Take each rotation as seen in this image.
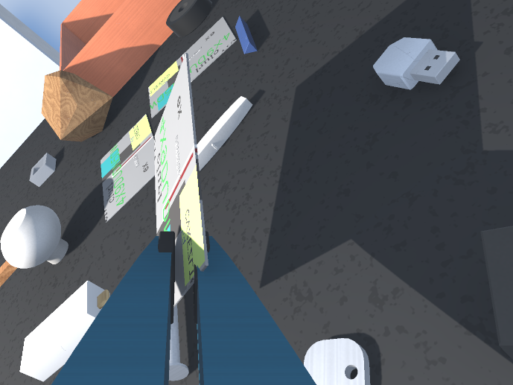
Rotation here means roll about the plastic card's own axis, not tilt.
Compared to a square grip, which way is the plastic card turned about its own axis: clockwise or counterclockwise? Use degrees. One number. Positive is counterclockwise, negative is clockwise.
-16
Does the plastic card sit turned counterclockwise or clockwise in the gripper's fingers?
clockwise
